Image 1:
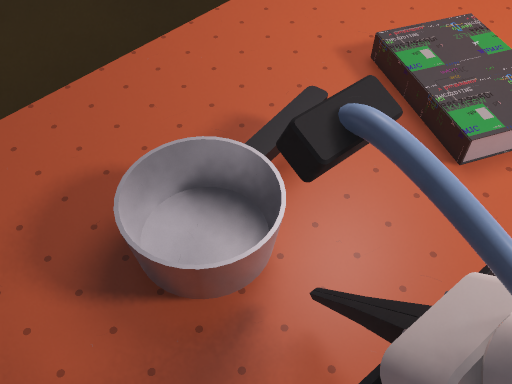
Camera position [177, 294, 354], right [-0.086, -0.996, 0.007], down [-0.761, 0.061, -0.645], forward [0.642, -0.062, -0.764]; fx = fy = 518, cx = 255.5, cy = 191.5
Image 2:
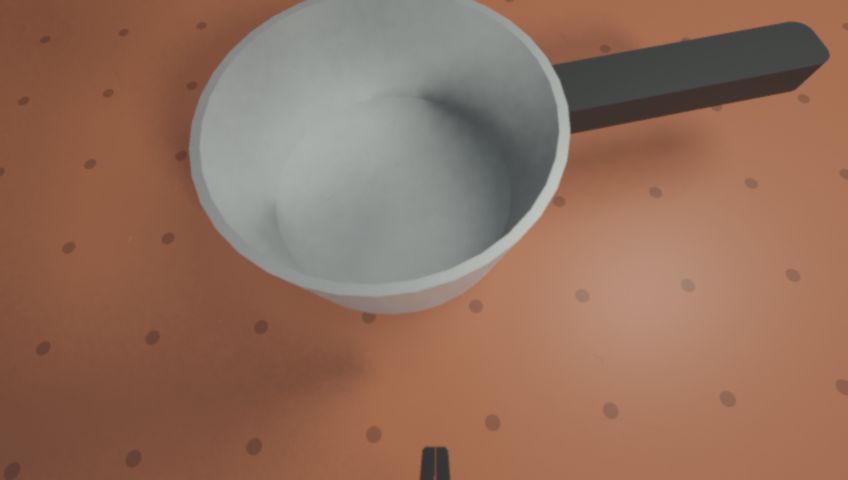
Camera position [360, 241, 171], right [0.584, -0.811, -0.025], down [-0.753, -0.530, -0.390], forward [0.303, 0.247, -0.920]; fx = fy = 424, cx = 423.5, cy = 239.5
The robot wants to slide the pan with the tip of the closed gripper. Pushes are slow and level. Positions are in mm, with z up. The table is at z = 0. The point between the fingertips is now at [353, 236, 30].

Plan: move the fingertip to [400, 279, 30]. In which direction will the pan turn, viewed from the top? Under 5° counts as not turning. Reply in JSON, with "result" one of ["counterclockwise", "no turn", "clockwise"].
{"result": "no turn"}

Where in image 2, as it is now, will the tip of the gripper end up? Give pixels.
[411, 252]
